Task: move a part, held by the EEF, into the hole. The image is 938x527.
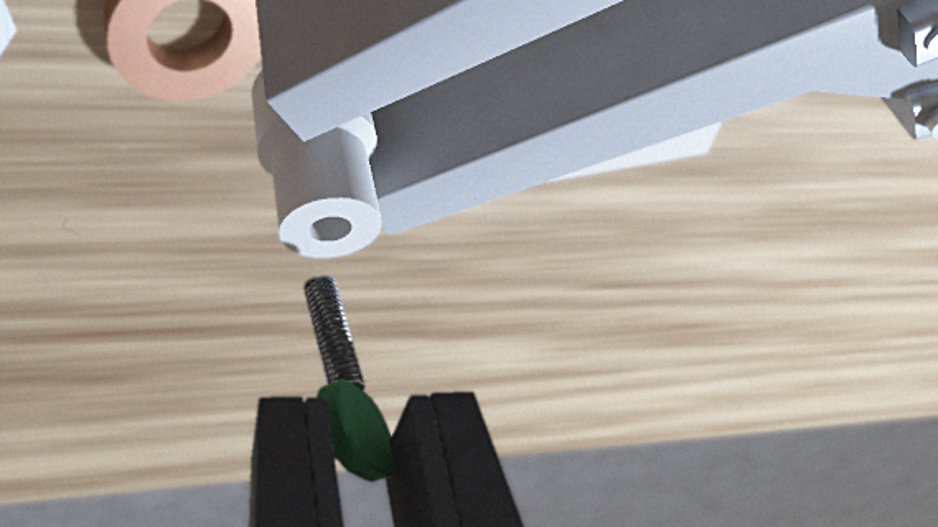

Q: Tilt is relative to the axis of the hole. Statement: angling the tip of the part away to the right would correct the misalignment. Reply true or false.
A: true

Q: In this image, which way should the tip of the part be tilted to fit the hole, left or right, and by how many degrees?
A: Right, 6 degrees

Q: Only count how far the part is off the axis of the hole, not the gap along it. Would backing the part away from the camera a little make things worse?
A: Yes

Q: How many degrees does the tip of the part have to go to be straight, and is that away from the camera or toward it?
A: 2°, away from the camera

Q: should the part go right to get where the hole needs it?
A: yes

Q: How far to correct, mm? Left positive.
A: -2 mm
